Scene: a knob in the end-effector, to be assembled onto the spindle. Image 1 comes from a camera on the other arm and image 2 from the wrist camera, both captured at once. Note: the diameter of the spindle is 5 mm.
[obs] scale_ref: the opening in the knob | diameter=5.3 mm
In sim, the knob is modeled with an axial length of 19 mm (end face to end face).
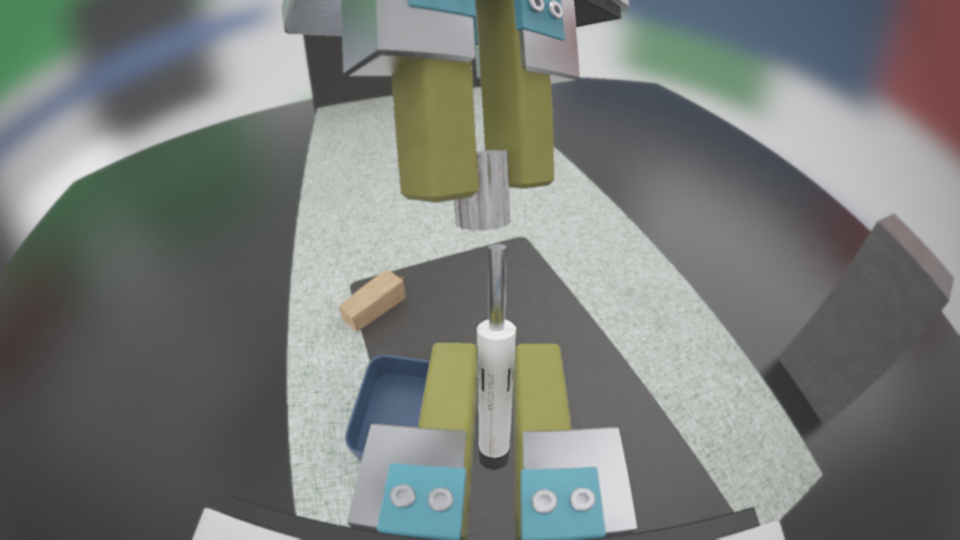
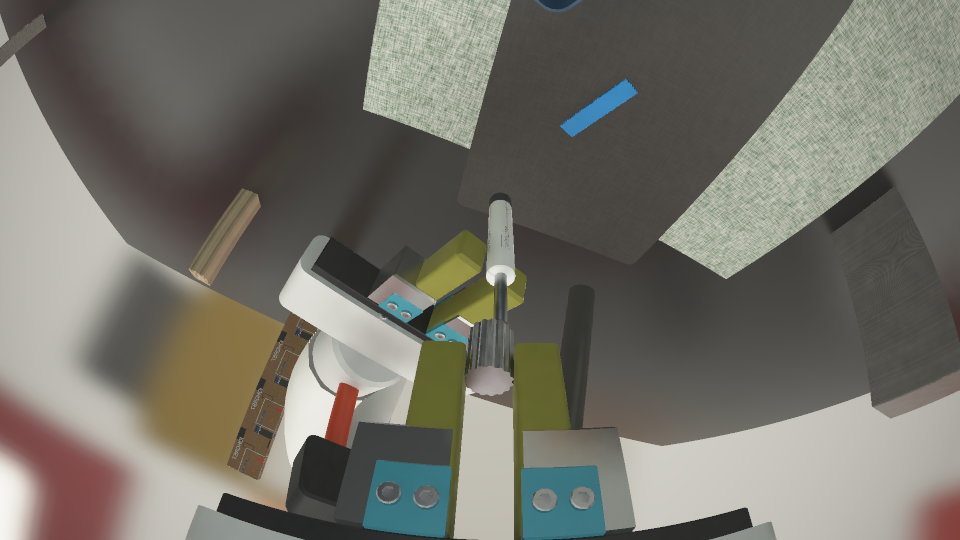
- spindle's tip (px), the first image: [497, 246]
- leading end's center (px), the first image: [483, 223]
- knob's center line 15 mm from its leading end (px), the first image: [479, 168]
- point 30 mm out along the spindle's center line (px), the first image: [496, 136]
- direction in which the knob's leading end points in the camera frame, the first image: [0.06, 0.92, 0.38]
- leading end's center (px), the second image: [491, 334]
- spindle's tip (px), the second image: [500, 324]
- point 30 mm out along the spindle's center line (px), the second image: [499, 399]
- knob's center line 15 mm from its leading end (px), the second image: [489, 370]
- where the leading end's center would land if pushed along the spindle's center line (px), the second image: [491, 319]
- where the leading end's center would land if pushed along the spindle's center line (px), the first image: [483, 247]
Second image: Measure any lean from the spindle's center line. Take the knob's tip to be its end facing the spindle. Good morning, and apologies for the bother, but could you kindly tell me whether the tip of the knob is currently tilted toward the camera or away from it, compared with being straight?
Away
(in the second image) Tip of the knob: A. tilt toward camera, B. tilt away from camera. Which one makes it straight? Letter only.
A
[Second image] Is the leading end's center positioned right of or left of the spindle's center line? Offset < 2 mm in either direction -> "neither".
left
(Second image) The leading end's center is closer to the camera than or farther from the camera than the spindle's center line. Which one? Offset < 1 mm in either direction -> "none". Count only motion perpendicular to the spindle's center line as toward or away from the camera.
closer
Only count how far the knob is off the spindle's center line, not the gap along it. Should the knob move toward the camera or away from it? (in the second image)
away
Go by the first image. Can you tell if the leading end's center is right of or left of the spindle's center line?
left
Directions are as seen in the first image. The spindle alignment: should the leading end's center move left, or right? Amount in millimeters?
right, 4 mm
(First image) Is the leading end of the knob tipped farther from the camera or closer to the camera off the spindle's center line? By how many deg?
closer, 1°
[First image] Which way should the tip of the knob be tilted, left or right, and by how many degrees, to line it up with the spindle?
Left, 2 degrees
